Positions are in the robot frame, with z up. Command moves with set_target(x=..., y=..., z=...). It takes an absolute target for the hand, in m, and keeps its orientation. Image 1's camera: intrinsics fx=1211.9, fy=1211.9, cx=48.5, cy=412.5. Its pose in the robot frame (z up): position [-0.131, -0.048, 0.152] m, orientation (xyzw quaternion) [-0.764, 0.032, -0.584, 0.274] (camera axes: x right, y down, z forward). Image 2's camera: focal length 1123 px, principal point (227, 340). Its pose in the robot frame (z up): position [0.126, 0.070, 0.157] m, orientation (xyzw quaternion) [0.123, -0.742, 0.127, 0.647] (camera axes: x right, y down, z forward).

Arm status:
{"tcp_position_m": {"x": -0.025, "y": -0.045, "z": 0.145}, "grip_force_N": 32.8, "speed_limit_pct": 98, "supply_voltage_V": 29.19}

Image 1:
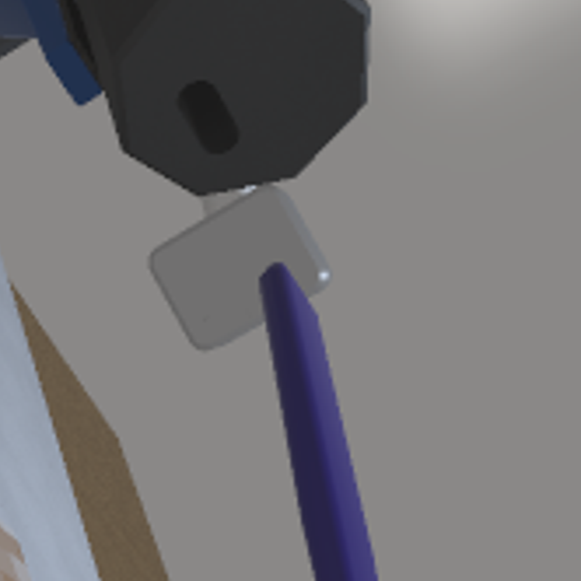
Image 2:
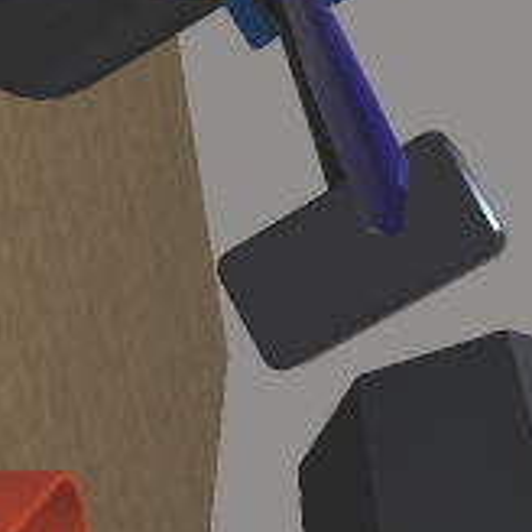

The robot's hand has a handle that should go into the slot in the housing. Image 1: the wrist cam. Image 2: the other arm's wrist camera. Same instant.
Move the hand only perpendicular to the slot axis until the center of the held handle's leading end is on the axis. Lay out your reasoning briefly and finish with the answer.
Now at {"x": -0.025, "y": -0.045, "z": 0.145}
Move by {"x": -0.009, "y": 0.004, "z": -0.001}
x: -0.025 - 0.009 = -0.034
y: -0.045 + 0.004 = -0.041
z: 0.145 - 0.001 = 0.144
So: set_target(x=-0.034, y=-0.041, z=0.144)
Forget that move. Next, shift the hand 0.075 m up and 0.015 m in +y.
set_target(x=-0.025, y=-0.030, z=0.220)
